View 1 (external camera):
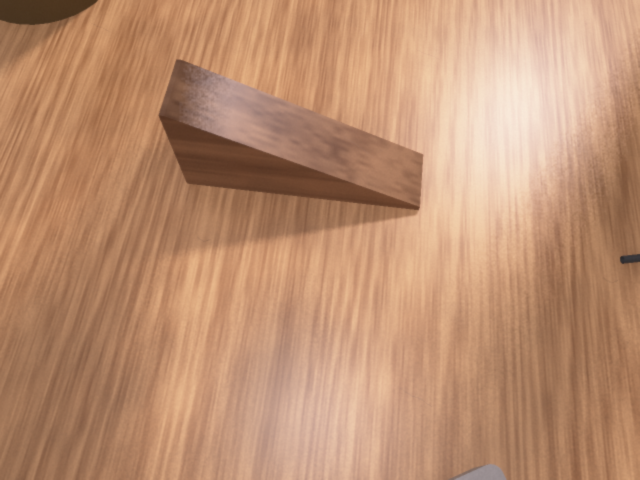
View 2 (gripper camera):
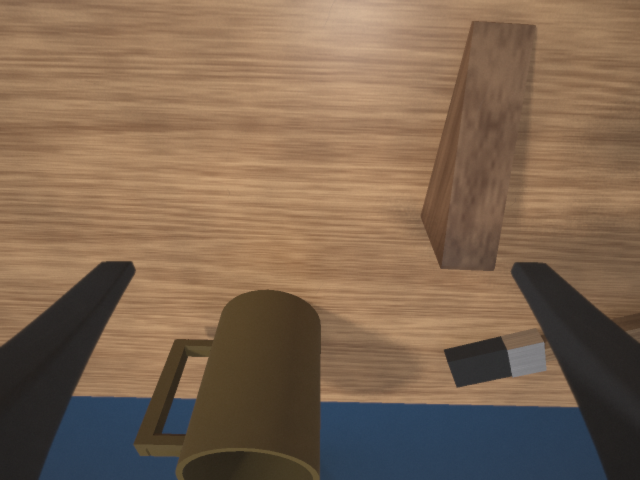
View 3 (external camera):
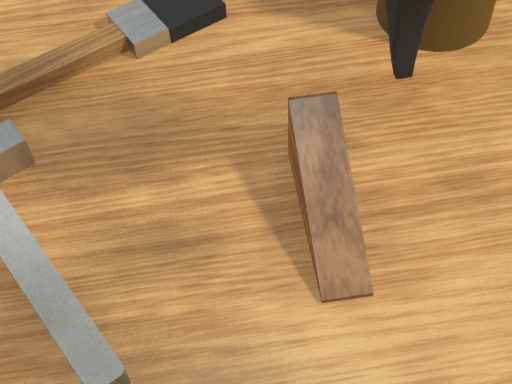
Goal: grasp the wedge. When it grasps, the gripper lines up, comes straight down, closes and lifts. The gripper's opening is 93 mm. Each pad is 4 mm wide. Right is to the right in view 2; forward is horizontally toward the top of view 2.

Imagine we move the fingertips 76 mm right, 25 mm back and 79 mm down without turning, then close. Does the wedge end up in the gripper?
No.

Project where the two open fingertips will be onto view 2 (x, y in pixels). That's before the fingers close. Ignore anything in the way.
(387, 194) and (589, 194)

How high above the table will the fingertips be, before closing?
34 mm

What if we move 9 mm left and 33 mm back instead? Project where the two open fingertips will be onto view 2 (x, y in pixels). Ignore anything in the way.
(139, 347) and (447, 349)
